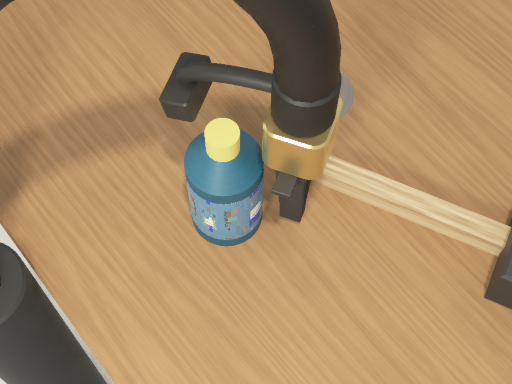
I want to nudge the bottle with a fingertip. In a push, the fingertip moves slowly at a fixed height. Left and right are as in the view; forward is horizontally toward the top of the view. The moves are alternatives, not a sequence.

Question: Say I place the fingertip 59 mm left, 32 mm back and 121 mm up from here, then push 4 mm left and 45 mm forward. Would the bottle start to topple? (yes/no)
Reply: yes

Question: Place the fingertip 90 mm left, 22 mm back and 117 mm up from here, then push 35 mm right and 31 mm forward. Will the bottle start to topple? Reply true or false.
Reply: true

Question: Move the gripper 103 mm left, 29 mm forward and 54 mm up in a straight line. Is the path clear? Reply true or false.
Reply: false

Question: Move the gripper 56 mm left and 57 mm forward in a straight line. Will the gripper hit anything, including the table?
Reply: Yes.

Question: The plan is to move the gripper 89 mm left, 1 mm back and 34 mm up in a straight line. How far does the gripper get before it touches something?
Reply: About 15 mm
